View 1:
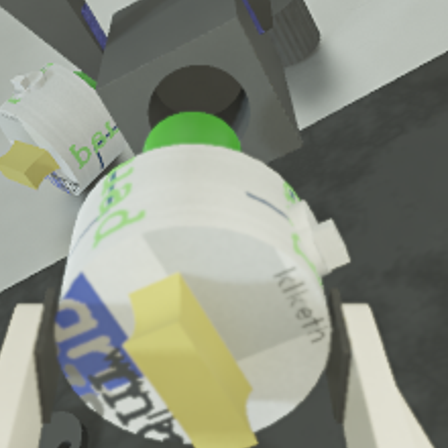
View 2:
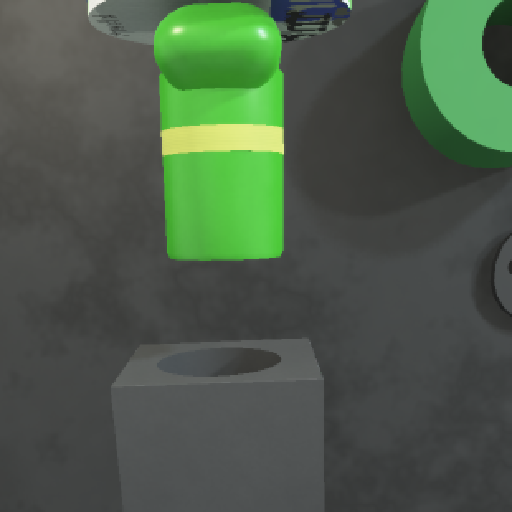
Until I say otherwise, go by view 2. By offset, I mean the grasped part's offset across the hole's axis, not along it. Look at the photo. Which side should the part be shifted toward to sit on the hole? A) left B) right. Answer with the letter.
A

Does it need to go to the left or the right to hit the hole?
left

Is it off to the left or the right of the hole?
right

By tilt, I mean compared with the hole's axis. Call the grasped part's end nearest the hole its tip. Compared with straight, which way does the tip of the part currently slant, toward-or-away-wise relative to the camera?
Toward the camera
